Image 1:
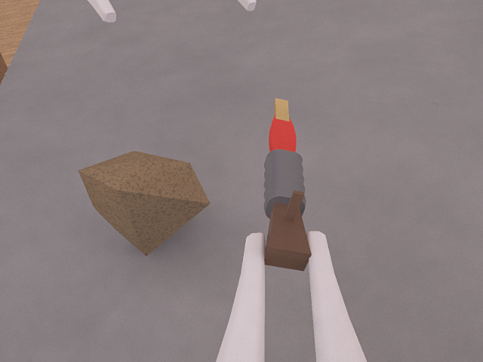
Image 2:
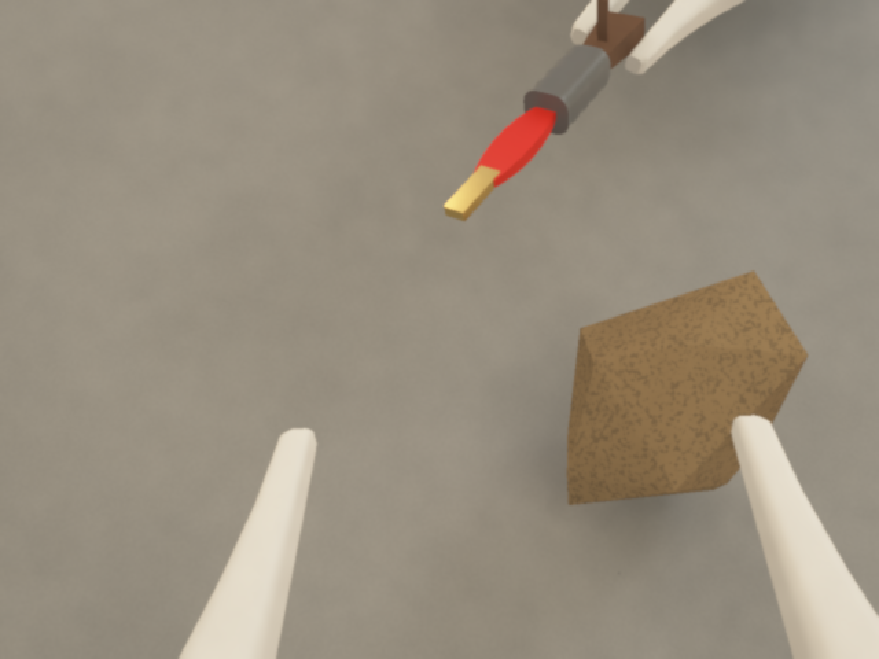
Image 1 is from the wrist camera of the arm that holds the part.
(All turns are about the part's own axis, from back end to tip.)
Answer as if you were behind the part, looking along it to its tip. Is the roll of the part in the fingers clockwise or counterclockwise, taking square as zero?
clockwise

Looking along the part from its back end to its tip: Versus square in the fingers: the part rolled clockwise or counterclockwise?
clockwise
